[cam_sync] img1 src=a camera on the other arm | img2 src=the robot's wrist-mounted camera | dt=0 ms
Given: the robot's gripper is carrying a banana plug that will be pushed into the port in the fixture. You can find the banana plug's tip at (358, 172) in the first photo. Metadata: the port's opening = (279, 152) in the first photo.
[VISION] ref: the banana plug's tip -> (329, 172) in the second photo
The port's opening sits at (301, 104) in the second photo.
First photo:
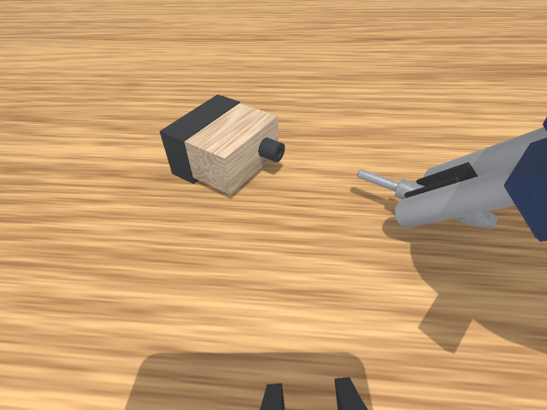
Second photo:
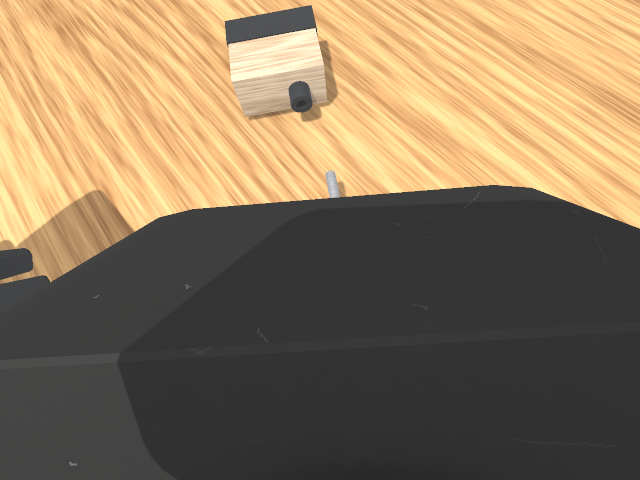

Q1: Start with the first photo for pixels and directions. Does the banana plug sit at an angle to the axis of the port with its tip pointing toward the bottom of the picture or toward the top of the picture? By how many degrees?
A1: 0°
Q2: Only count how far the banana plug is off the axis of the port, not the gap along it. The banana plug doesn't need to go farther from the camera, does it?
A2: No, it doesn't.
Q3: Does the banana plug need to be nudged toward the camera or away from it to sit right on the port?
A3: Toward it
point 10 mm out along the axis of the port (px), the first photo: (297, 159)
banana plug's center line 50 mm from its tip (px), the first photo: (481, 217)
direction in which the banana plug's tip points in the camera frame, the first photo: [-0.82, -0.38, 0.43]
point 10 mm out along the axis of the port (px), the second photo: (305, 122)
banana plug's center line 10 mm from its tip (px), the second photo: (334, 194)
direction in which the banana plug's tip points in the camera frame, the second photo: [-0.16, -0.90, 0.41]
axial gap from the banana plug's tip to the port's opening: 37 mm
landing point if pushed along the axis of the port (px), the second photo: (315, 102)
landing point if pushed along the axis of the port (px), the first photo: (286, 146)
